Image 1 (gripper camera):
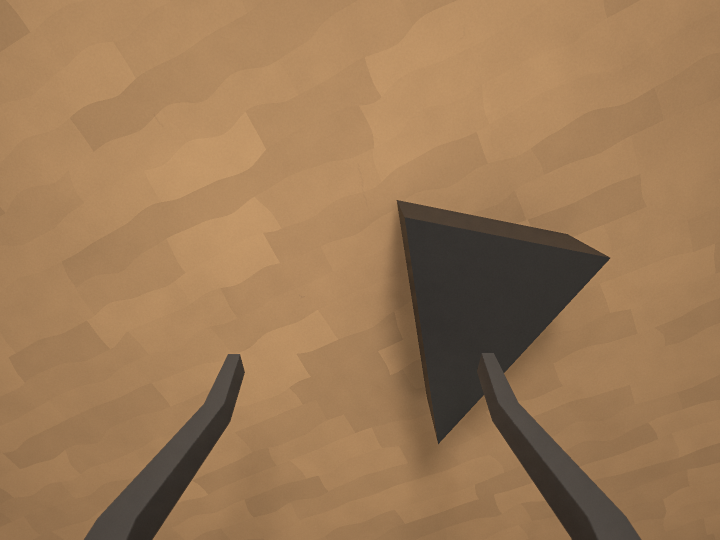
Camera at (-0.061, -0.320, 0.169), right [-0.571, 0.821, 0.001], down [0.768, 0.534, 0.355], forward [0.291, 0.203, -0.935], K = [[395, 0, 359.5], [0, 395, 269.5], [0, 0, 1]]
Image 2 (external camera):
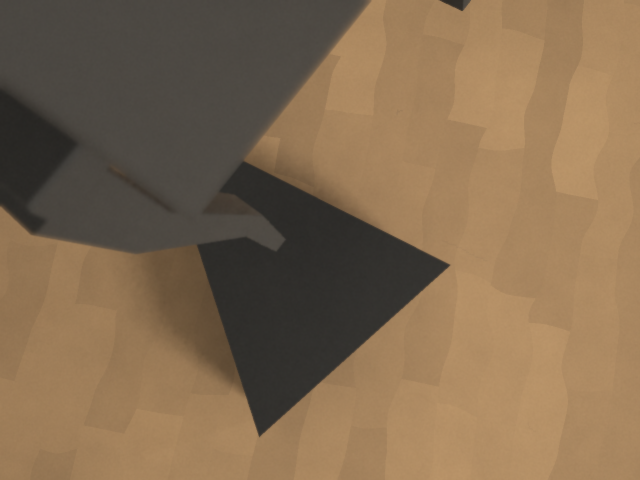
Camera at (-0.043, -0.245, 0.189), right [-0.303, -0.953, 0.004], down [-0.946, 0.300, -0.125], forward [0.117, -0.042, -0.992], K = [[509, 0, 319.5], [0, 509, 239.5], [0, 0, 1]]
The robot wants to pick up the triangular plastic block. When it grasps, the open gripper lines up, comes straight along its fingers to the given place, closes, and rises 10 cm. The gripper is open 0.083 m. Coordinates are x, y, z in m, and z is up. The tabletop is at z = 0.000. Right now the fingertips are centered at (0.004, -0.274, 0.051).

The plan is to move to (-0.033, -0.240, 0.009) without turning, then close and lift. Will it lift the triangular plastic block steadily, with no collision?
Yes

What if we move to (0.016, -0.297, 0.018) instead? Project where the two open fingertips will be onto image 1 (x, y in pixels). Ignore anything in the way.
(202, 311) and (397, 310)
